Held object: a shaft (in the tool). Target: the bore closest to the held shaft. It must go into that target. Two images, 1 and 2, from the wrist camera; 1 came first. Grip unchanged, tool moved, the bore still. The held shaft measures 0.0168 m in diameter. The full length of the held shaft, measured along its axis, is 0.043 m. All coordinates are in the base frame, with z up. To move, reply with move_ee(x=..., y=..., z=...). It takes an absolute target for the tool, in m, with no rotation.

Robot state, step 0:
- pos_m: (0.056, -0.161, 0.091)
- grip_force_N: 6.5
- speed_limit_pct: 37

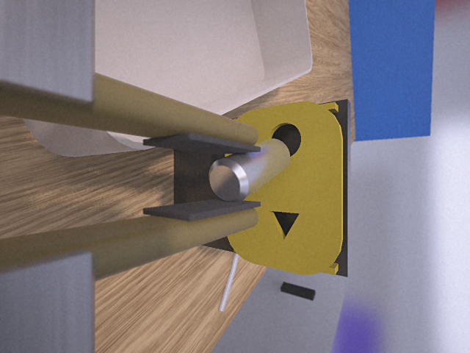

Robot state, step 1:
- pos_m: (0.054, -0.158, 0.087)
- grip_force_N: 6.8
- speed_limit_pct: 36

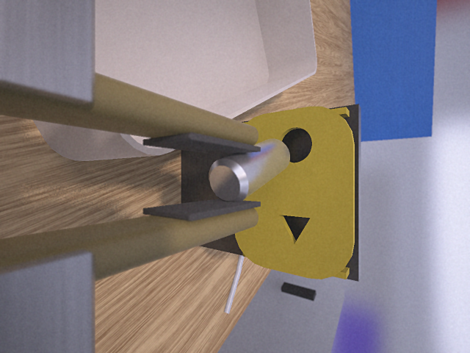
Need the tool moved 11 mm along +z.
move_ee(x=0.054, y=-0.158, z=0.098)
